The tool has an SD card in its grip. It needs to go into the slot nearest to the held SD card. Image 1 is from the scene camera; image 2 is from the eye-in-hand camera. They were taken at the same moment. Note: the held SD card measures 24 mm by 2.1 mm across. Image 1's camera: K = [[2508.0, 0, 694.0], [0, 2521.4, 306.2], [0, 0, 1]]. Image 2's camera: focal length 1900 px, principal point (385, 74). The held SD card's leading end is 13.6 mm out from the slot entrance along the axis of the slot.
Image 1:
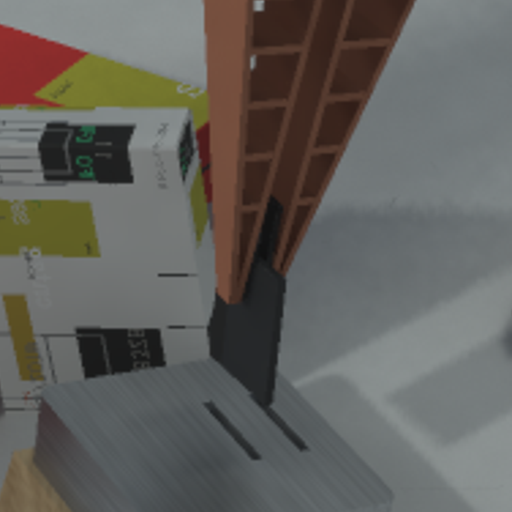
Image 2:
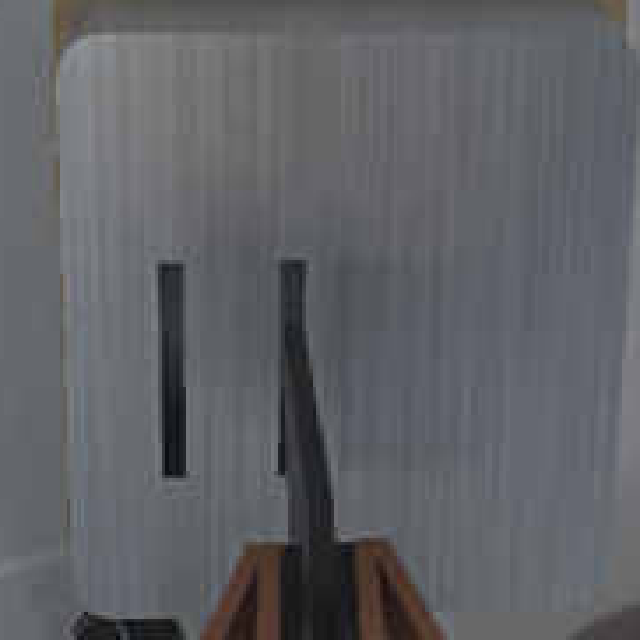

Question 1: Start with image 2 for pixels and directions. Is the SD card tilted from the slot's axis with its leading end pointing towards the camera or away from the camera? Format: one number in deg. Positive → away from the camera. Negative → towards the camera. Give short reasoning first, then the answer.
If it were straight, the SD card would be seen about 28° from end-on
It's seen about 30° from end-on
Its rear end leans 30 - 28 = 2° away from the camera, so its leading end points towards the camera
Answer: -2

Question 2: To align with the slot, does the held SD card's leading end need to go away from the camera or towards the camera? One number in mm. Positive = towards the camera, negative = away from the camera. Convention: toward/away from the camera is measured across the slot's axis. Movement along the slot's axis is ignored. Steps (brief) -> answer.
Image 2: leading end at (296, 433), slot at (291, 370)
Image 1: leading end at (240, 379), slot at (232, 430)
Let g be the gap along the axis, d the offset away from image 2's camera, and s the offset to the right in image 2
s ≈ 0.0 mm
In image 2 it looks 6.1 mm out along the axis: 0.44 g + 0.9 d = 6.1
In image 1 it looks 11.5 mm out along the axis: 0.84 g + 0.43 d - 0.33 s = 11.5
Solving: g = 13.6 mm, d = 0.1 mm
Answer: 0.1

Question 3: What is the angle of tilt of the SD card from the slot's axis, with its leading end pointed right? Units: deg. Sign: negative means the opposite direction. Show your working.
Leading end at (296, 433)
30 mm back along its center line: (322, 618)
If it were straight, that would be at (307, 607)
The difference has a component of 14.2 px right
At about 12.25 px/mm, that's 14.2 / 12.25 = 1.2 mm
Its rear end leans asin(1.2 / 30) = 2° that way, so its leading end points left
Answer: -2

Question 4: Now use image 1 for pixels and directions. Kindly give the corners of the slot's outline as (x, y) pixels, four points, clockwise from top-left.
(201, 403), (211, 401), (263, 458), (253, 460)

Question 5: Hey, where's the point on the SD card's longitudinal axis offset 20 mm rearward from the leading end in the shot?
(248, 302)

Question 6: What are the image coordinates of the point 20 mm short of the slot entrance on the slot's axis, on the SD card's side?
(245, 355)

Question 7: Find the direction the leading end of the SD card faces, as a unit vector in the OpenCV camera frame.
[-0.17, 0.87, 0.46]

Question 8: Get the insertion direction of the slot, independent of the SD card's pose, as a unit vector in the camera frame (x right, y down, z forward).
[-0.23, 0.86, 0.46]

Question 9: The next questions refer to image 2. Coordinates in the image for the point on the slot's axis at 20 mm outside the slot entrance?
(298, 464)

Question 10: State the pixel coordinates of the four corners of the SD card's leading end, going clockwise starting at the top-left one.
(281, 322), (303, 320), (310, 539), (289, 540)

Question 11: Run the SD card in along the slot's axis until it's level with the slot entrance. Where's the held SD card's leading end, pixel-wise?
(291, 370)

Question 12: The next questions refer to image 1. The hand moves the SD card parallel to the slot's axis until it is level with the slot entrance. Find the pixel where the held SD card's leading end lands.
(231, 430)

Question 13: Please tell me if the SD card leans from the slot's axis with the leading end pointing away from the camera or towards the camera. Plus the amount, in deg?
0°
